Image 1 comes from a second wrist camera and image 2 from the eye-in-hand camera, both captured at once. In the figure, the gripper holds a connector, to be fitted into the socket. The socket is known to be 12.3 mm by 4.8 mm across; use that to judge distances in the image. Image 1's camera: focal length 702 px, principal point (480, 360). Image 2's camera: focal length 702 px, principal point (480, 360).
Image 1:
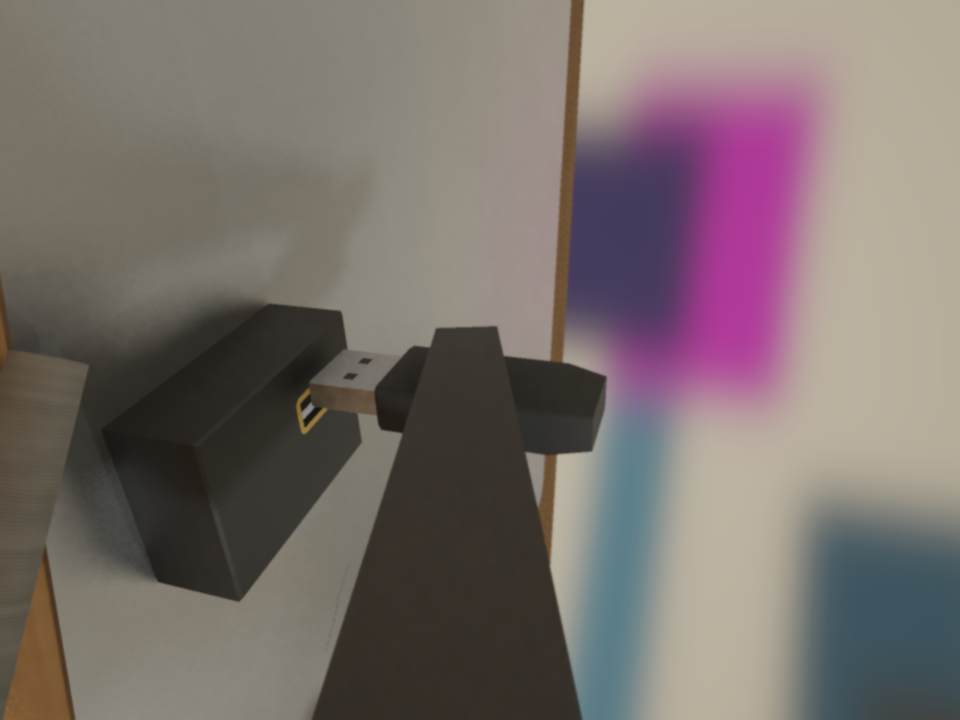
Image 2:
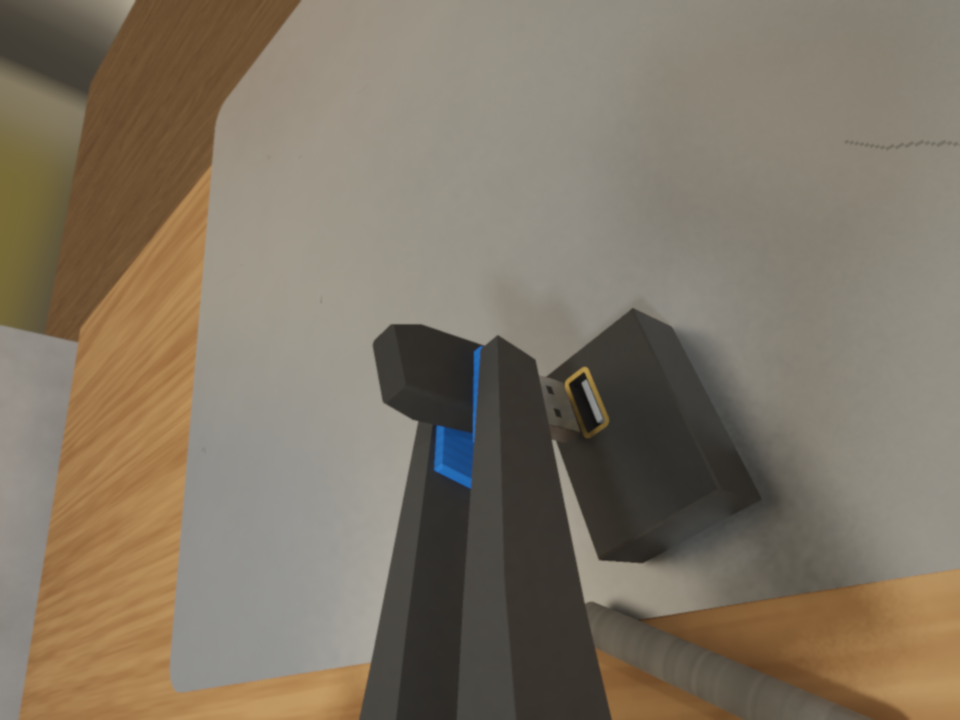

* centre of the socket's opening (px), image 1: (320, 396)
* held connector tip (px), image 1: (327, 376)
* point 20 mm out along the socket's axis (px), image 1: (432, 412)
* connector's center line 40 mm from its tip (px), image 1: (571, 408)
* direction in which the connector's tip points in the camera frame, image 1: [-0.95, -0.11, 0.28]
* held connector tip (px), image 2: (564, 412)
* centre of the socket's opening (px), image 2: (586, 402)
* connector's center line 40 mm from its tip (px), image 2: (408, 368)
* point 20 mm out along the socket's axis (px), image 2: (518, 381)
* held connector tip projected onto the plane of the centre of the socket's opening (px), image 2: (571, 414)
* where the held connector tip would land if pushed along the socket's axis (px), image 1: (315, 375)
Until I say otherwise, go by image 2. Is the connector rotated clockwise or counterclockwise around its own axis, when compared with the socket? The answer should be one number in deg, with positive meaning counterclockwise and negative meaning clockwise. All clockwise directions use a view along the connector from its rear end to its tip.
-2
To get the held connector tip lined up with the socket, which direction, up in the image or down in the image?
up
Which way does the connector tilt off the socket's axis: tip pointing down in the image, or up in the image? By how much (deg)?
0 deg
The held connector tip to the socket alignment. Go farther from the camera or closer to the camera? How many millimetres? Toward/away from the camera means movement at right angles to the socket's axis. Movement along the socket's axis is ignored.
closer, 2.8 mm
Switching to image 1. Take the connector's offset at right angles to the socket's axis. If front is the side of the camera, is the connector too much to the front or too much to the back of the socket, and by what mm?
Too much to the front, 2.7 mm.
